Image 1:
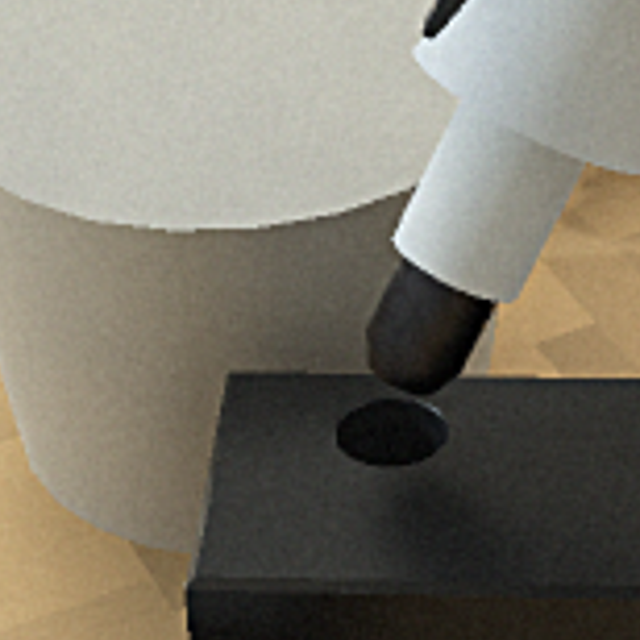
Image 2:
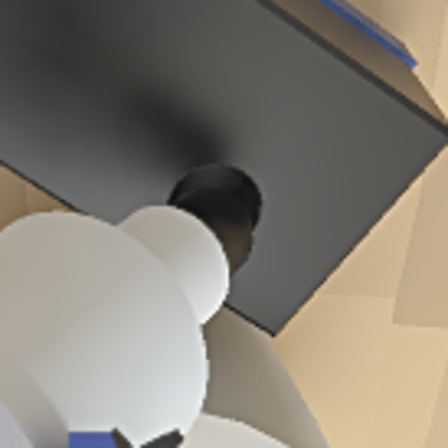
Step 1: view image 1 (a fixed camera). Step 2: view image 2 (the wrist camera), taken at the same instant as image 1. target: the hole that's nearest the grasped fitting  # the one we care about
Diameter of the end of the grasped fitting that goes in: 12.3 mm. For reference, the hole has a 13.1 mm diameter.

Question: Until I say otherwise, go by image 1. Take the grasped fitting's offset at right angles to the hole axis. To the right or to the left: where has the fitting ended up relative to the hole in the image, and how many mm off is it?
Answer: To the right, 1.2 mm
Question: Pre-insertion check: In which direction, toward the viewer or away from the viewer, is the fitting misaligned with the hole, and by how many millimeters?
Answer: Toward the viewer, 2.2 mm
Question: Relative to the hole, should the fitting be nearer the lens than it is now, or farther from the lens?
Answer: Farther
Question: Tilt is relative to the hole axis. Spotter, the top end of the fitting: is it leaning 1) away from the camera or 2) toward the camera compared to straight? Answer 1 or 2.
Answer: 1
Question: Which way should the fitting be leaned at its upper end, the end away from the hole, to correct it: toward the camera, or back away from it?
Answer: Toward the camera
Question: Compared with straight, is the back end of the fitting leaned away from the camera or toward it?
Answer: Away from the camera
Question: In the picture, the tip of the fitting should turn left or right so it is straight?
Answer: right
